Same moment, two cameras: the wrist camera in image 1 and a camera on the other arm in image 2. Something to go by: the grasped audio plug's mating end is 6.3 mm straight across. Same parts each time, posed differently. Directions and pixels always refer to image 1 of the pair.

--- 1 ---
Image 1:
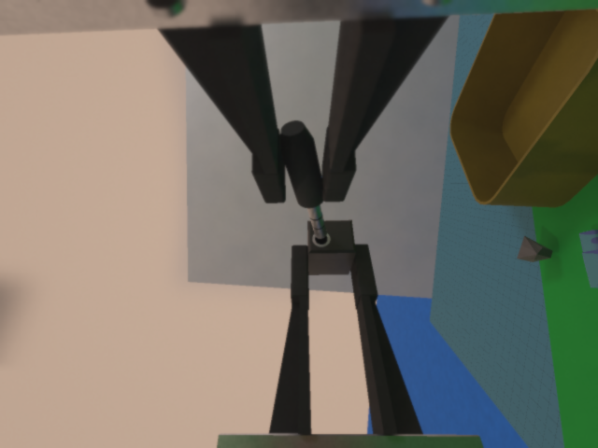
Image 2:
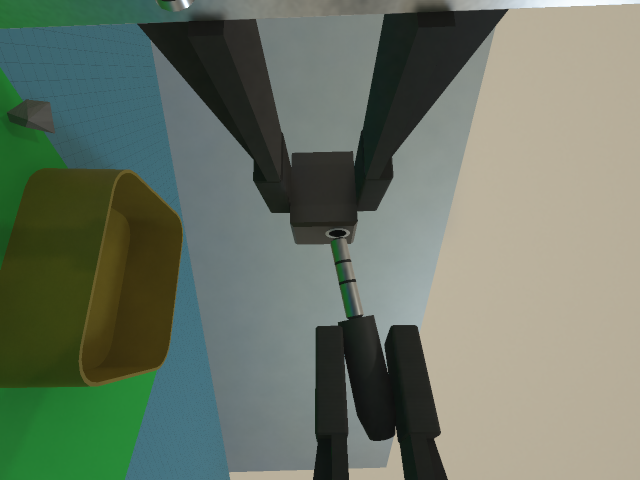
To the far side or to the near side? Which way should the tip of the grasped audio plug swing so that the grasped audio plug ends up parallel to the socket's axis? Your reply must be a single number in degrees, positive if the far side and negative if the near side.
5
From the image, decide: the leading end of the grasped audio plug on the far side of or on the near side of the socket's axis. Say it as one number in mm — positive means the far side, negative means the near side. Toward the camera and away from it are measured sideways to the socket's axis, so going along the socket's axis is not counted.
1.7
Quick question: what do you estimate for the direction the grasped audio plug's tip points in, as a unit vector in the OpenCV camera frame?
[0.22, 0.60, 0.77]

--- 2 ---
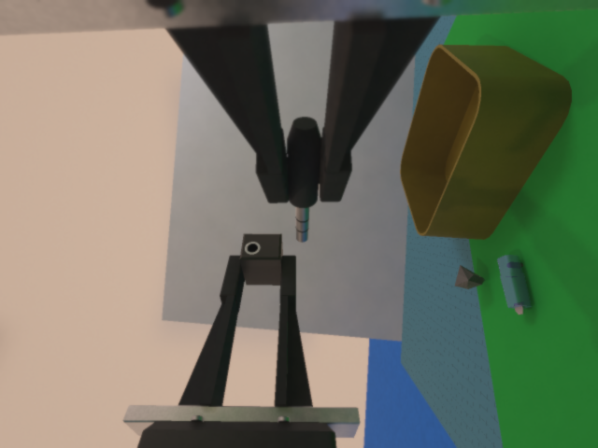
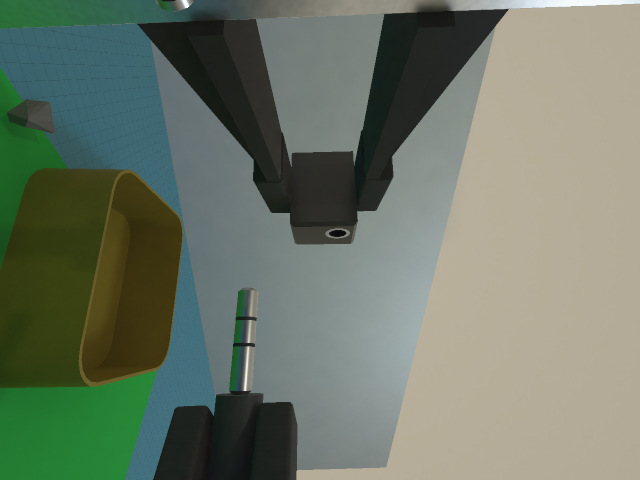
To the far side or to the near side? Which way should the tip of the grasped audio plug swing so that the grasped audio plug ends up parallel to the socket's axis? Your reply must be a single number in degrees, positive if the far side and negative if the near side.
0
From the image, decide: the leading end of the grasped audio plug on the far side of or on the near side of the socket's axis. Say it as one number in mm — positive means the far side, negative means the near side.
-14.3
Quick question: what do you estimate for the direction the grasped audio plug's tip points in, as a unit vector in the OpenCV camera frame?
[0.01, 0.66, 0.75]

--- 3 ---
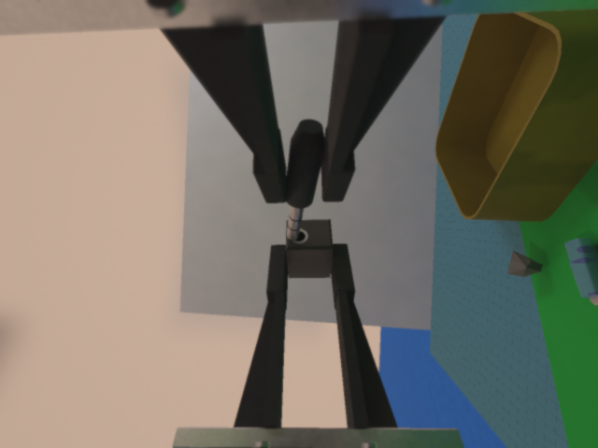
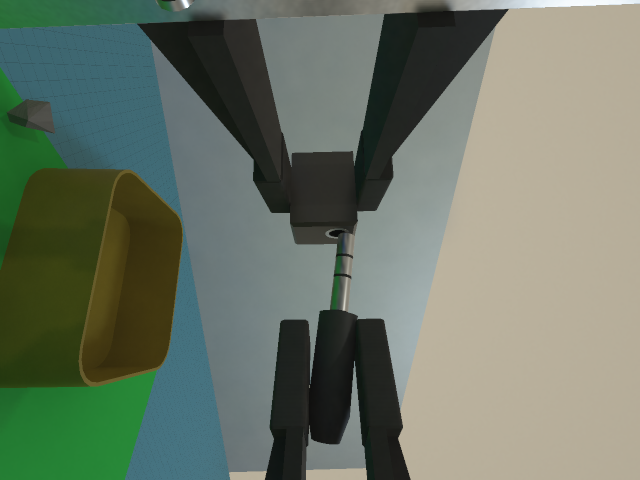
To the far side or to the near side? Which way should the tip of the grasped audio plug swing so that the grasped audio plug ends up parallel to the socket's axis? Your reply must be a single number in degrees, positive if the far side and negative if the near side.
-1
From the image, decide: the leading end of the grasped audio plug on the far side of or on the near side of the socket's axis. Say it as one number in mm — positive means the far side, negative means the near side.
-0.1
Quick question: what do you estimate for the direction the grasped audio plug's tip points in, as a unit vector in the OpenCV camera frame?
[-0.10, 0.62, 0.78]
